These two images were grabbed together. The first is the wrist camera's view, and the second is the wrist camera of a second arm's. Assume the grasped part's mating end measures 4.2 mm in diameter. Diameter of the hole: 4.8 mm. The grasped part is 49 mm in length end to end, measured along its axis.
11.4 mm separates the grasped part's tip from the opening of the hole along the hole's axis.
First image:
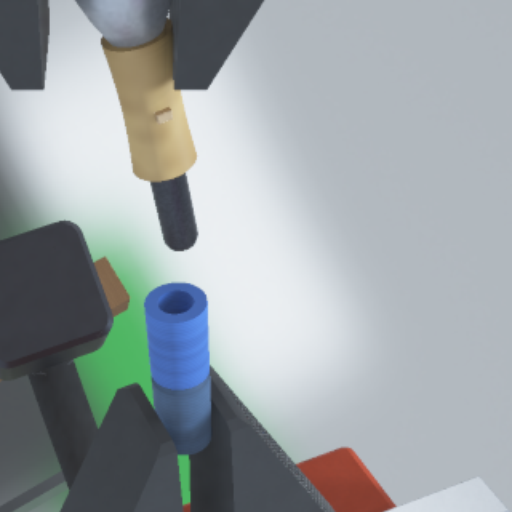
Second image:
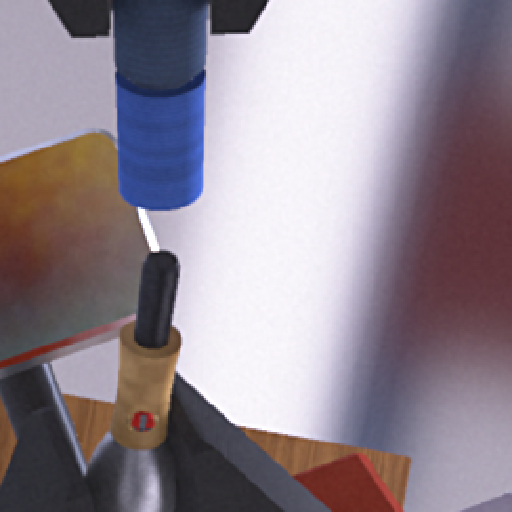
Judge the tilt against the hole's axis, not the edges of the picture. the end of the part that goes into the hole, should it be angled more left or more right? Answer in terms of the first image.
left

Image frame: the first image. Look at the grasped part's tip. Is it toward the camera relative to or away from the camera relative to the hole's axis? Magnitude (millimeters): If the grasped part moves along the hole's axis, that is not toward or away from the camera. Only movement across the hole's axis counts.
Toward, 3.0 mm

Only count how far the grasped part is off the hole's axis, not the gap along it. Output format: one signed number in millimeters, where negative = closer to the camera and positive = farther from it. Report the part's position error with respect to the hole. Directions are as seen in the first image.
-3.0

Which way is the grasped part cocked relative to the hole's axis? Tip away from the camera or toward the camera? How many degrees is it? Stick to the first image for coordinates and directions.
0°

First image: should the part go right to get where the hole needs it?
no

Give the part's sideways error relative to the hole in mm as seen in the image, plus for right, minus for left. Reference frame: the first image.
+1.3 mm
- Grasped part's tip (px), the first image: [182, 242]
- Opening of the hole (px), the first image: [175, 302]
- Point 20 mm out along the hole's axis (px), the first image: [167, 165]
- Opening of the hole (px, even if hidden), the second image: [161, 186]
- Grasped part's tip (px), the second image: [162, 258]
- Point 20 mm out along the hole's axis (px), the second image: [162, 338]
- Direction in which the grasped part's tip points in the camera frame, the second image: [0.09, -0.67, -0.74]
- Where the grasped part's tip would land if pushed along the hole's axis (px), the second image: [161, 167]
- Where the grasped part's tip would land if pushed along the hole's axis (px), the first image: [186, 316]

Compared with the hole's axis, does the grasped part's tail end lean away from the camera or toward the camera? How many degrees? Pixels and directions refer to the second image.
Toward, 3°

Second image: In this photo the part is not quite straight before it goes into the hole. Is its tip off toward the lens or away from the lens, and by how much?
Away from the lens, 3°
